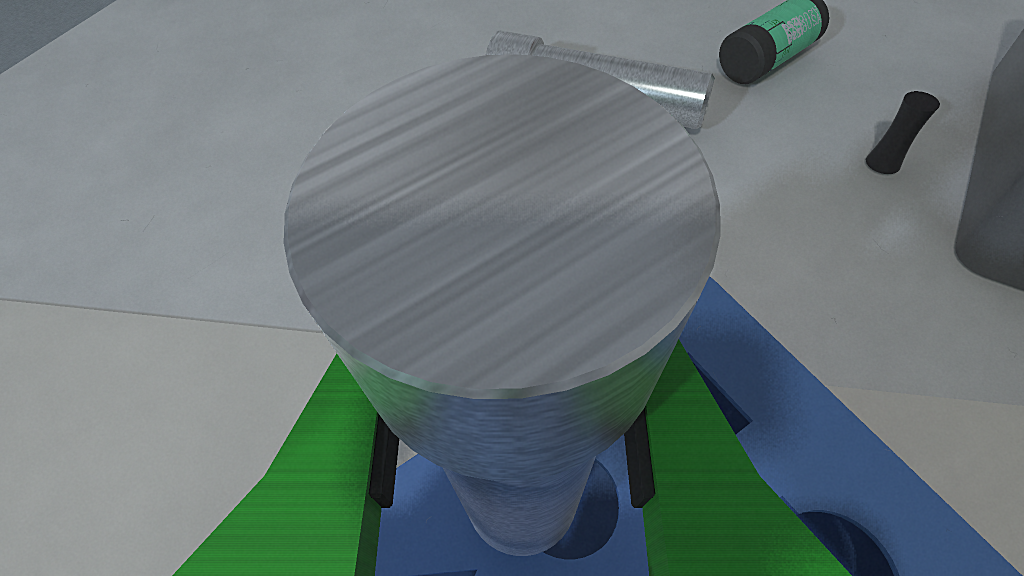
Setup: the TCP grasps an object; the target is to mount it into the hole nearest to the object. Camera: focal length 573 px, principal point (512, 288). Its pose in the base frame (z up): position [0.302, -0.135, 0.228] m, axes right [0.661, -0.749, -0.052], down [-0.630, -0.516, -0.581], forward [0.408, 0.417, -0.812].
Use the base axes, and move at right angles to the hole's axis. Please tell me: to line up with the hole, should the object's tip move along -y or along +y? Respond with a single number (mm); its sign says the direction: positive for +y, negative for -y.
-8.8

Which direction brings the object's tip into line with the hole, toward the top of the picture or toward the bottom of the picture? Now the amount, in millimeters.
0.8 mm up

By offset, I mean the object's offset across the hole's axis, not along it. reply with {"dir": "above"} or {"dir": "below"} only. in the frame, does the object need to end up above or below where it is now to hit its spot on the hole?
{"dir": "above"}

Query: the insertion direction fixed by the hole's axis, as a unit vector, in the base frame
[0.02, 0.09, -1.00]

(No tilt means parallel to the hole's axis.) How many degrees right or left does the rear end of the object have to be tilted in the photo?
1.6° right.

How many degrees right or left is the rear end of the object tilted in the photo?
1.6° left.

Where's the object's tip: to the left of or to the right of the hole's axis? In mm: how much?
12.4 mm left
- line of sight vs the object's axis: 11.2 deg

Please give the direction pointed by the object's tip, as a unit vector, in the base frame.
[0.04, 0.07, -1.00]

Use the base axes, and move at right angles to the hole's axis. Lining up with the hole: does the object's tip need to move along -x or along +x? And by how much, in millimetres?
8.8 mm +x

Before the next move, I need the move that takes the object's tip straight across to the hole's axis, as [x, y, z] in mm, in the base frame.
[8.8, -8.8, -0.6]
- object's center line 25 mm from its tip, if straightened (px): (523, 473)
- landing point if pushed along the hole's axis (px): (521, 504)

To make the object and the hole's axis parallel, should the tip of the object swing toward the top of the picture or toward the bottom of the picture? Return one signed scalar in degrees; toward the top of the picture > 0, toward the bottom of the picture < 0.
-0.1
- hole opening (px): (566, 501)
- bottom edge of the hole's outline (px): (569, 559)
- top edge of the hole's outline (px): (564, 448)

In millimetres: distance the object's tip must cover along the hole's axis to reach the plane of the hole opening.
Unclear from nearly end-on: probably 0 to 14 mm. A look from the side would settle it.
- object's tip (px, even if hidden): (521, 497)
